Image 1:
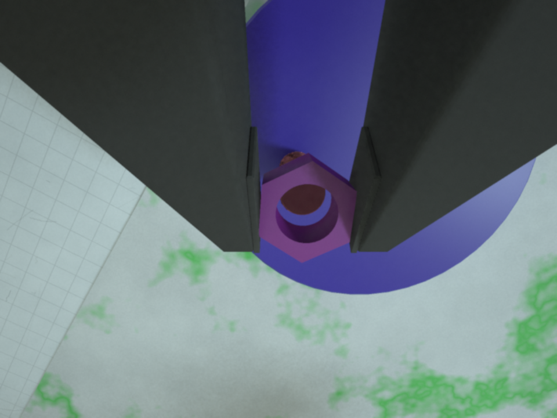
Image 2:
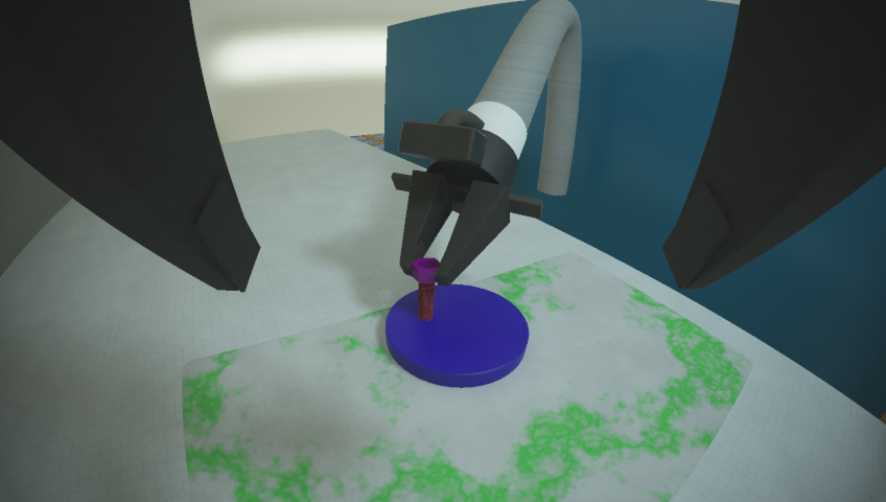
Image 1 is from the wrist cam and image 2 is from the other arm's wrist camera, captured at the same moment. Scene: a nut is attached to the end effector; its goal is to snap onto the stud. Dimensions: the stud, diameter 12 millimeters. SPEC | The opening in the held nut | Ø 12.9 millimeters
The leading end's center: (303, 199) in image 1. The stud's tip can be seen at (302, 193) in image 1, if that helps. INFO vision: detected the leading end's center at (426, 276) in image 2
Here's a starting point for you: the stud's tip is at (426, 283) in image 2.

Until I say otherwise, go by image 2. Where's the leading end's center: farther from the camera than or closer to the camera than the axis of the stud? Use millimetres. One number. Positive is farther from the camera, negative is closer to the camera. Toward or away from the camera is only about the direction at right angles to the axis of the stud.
0
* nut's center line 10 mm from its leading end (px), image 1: (306, 214)
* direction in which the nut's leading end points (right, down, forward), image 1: [0.00, -0.32, 0.95]
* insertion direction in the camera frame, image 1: [0.00, -0.32, 0.95]
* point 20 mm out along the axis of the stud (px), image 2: (427, 259)
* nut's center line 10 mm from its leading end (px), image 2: (427, 264)
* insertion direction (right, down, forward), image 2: [-0.05, 0.89, 0.46]
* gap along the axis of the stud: 6 mm
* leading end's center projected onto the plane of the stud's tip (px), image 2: (426, 283)
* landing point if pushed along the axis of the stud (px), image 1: (301, 192)
